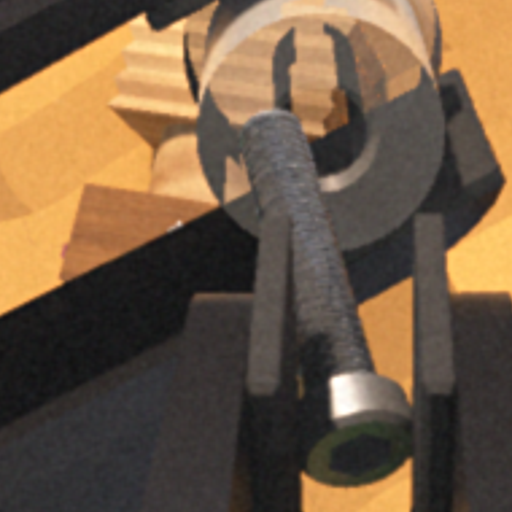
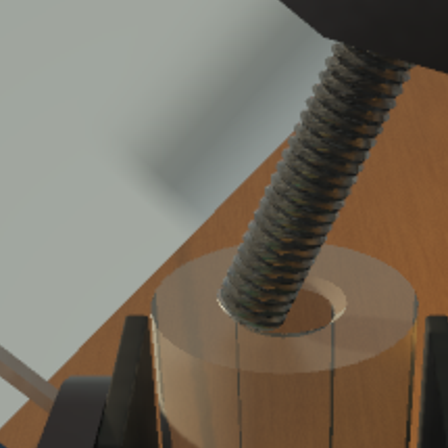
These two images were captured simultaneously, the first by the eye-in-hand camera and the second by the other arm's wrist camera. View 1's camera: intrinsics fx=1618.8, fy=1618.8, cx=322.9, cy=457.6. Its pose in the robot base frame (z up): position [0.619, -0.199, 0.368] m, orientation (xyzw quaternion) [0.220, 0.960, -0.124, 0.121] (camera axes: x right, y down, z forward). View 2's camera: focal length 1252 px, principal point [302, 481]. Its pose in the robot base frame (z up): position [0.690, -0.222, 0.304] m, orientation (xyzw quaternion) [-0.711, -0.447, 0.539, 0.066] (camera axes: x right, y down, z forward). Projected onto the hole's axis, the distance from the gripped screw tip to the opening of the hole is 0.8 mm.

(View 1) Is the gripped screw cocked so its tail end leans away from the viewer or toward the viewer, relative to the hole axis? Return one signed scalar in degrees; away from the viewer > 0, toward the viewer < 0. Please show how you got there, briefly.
If it were straight, the gripped screw would be seen about 19° from end-on
It's seen about 43° from end-on
Its tail end leans 43 - 19 = 24° away from the viewer, so its tip points toward the viewer
Answer: 24
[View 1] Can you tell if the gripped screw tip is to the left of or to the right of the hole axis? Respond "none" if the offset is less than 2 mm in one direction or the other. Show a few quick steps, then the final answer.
Tip at [270, 133], hole at [320, 137]
Gap along the axis ≈ 0.8 mm
Pushed straight in, it lands at [270, 129]
Its miss has a component of 49.7 px to the left
Scale that way ≈ 16.9 px/mm
Offset = 49.7 / 16.9 = 2.9 mm
Answer: left
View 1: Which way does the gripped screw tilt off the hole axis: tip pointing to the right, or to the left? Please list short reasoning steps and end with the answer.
Tip at [270, 133]
20 mm back along its center line: [342, 392]
If it were straight, that would be at [272, 273]
The difference has a component of 64.8 px to the right
At about 20.14 px/mm, that's 64.8 / 20.14 = 3.2 mm
Its tail end leans asin(3.2 / 20) = 9° that way, so its tip points to the left
Answer: left
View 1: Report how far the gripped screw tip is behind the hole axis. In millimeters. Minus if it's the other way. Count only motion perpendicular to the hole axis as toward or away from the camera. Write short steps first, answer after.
View 1: tip at [270, 133], hole at [320, 137]
View 2: tip at [249, 309], hole at [284, 301]
Let g be the gap along the axis, d the offset away from view 1's camera, and s the offset to the right in view 1
s ≈ -2.9 mm
In view 1 it looks -0.5 mm out along the axis: 0.33 g + 0.94 d + 0.04 s = -0.5
In view 2 it looks -0.4 mm out along the axis: 0.87 g - 0.21 d + 0.44 s = -0.4
Solving: g = 0.8 mm, d = -0.7 mm
Answer: -0.7
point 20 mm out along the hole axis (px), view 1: [333, 275]
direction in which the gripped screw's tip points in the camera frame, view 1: [-0.20, -0.78, 0.59]
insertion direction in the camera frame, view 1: [-0.03, -0.51, 0.86]
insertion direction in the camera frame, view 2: [0.00, 0.80, 0.60]
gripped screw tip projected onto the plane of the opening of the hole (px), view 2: [249, 323]
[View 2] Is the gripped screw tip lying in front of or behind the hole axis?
in front
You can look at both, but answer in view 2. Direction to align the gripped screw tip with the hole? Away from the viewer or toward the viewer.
away
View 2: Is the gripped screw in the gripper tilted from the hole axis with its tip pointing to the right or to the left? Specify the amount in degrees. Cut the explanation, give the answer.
24° left
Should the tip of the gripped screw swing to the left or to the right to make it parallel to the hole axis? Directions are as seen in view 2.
right
